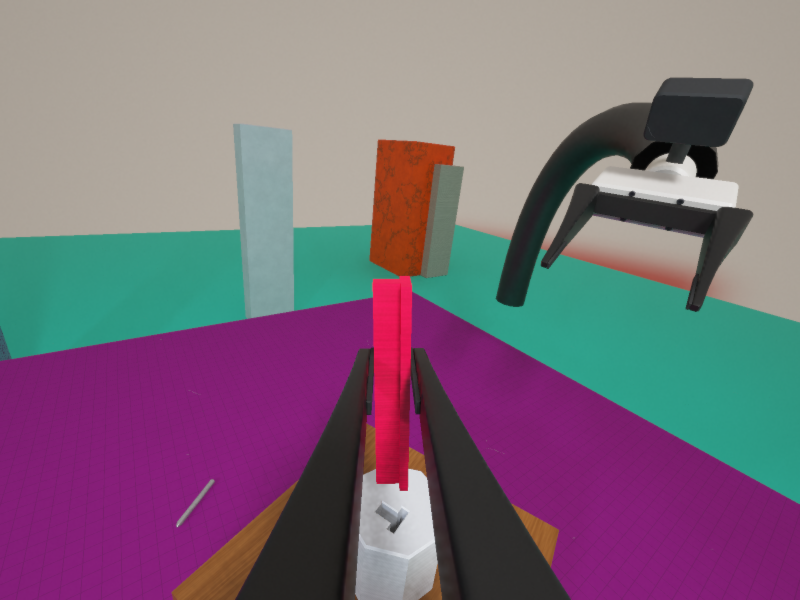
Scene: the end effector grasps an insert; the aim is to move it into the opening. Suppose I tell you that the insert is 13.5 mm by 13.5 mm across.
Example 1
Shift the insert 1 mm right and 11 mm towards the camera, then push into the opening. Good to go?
Not yet. That move goes the wrong way. Tilt the insert's upper end 5° right and 2° towards the camera, pivoting on its tip. Turn it 34° clockwise, as seen from its upper end. Shift the insert 1 mm right and 11 mm away from the camera. Then slide it straight in.
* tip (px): [391, 478]
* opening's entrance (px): [389, 513]
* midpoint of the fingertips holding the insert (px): [391, 352]
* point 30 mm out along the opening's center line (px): [395, 469]
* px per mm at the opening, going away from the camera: 1.8
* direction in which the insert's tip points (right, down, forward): [0.00, 0.94, 0.33]
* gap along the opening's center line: 36 mm
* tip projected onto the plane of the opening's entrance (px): [385, 534]
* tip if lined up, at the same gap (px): [396, 459]
